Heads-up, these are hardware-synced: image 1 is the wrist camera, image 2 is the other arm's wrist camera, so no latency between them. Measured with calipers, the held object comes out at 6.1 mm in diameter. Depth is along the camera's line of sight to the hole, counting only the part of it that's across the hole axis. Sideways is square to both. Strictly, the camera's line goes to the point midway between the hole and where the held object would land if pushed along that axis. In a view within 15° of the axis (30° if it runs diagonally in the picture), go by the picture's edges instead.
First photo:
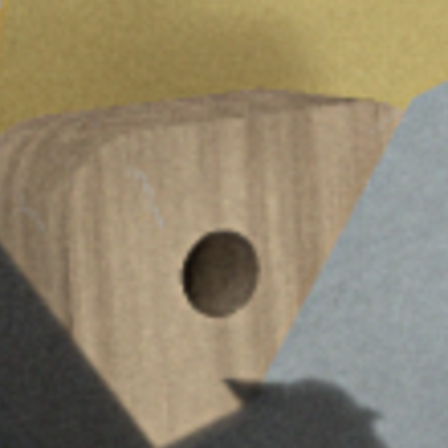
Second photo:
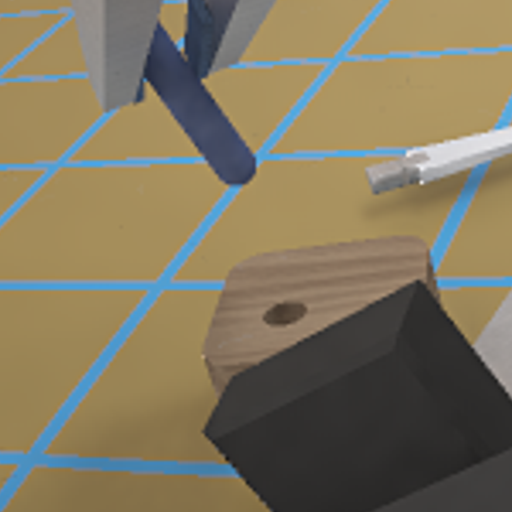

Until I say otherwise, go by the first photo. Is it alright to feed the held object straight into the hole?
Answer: Not yet. Tilt the held object's back end 13° toward the bottom of the picture and 16° further from the camera, pivoting on its tip. Move the held object 3.9 mm toward the bottom of the picture and 4.7 mm nearer to the camera. Then guide it straight in.
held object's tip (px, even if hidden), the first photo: [420, 265]
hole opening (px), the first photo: [221, 273]
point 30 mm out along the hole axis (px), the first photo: [436, 328]
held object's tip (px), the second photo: [246, 180]
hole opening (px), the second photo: [285, 313]
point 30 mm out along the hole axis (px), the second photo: [235, 127]
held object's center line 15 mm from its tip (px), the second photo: [189, 102]
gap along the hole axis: 19.2 mm
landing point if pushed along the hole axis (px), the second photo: [278, 294]
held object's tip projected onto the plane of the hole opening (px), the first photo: [286, 235]
